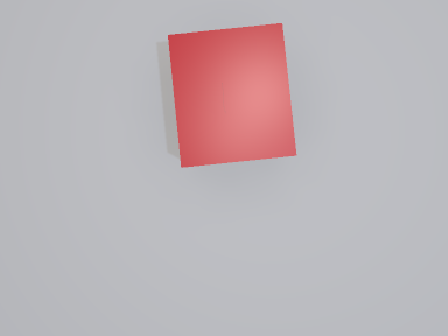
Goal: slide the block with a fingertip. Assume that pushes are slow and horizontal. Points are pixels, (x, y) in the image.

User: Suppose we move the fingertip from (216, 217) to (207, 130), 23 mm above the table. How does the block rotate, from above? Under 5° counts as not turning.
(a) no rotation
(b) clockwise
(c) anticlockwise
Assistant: b
